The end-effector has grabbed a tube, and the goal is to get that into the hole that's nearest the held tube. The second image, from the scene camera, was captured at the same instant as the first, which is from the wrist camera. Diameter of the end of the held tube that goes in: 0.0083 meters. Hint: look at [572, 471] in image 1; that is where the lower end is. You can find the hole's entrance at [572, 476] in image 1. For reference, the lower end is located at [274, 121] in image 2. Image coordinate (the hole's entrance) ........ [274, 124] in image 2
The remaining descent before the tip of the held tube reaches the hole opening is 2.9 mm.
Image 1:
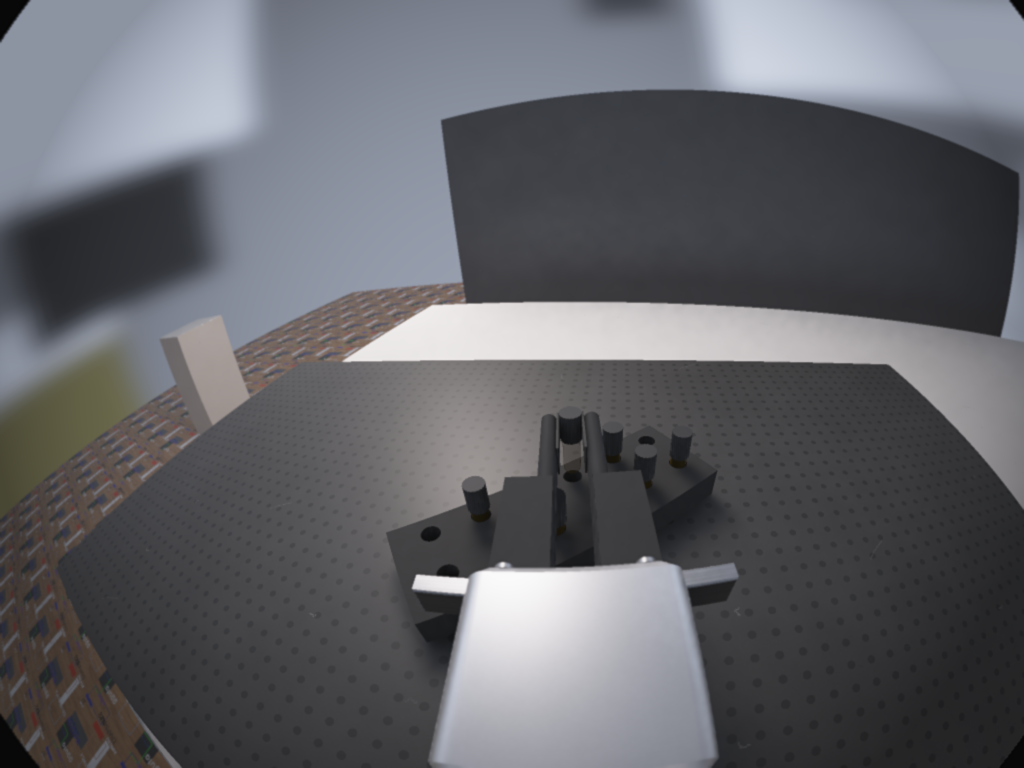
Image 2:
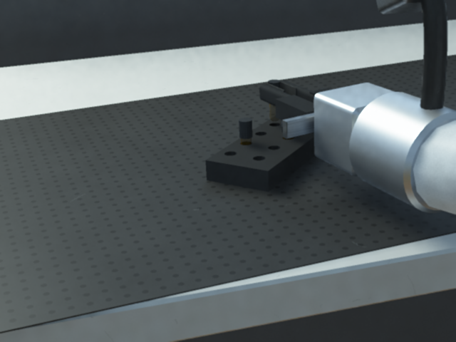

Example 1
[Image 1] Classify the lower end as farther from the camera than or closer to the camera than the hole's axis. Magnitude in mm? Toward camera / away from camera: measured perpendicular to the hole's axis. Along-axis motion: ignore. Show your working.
Image 1: lower end at [572, 471], hole at [572, 476]
Image 2: lower end at [274, 121], hole at [274, 124]
Let g be the gap along the axis, d the offset away from image 1's camera, and s the offset to the right in image 1
s ≈ 0.0 mm
In image 1 it looks 2.2 mm out along the axis: 0.75 g + 0.66 d = 2.2
In image 2 it looks 2.7 mm out along the axis: 0.95 g + 0.28 d + 0.17 s = 2.7
Solving: g = 2.8 mm, d = 0.2 mm
Answer: farther, 0.2 mm

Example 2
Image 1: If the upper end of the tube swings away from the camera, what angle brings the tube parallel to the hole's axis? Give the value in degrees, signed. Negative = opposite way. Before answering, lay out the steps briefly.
Lower end at [572, 471]
30 mm back along its center line: [570, 420]
If it were straight, that would be at [570, 420]
The difference has a component of 0.2 px closer to the camera
At about 1.22 px/mm, that's 0.2 / 1.22 = 0.2 mm
Its upper end leans asin(0.2 / 30) = 0° that way
Answer: 0
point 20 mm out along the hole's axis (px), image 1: [571, 443]
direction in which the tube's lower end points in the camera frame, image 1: [0.10, 0.89, 0.44]
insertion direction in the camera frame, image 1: [0.11, 0.89, 0.44]
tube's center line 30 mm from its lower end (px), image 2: [274, 86]
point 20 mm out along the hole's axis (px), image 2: [274, 101]
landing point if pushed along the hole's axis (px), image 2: [274, 124]
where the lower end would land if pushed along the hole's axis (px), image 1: [572, 476]

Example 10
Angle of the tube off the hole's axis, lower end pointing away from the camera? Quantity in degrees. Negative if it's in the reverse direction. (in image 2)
0

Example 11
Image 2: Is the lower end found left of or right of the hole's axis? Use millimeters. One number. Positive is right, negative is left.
0.0
